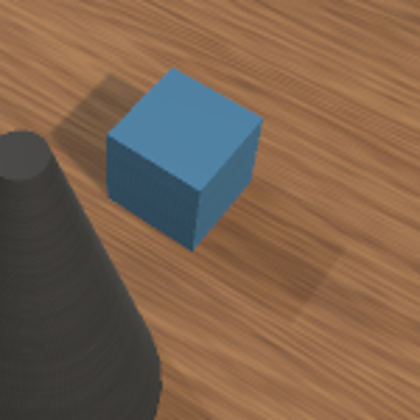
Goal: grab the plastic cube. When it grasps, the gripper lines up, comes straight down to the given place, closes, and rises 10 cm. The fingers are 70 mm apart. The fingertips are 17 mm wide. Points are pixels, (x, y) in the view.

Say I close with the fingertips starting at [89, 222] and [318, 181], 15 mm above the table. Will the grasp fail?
Yes.
